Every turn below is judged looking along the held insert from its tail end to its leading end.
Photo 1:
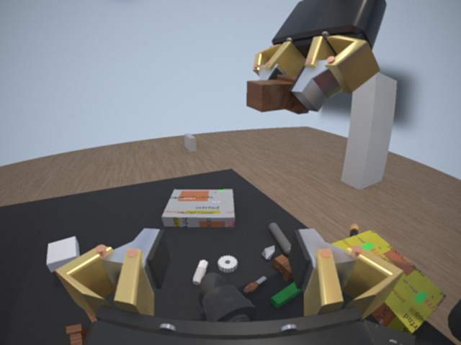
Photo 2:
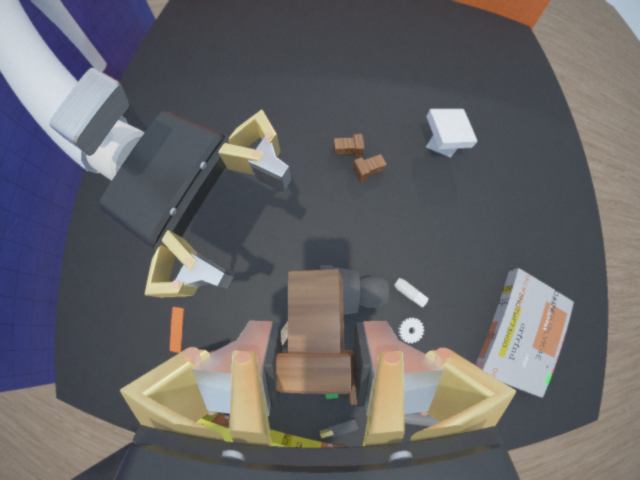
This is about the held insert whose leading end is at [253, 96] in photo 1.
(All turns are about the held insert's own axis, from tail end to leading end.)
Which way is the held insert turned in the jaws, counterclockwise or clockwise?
counterclockwise
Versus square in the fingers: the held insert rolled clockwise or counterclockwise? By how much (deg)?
counterclockwise, 9°
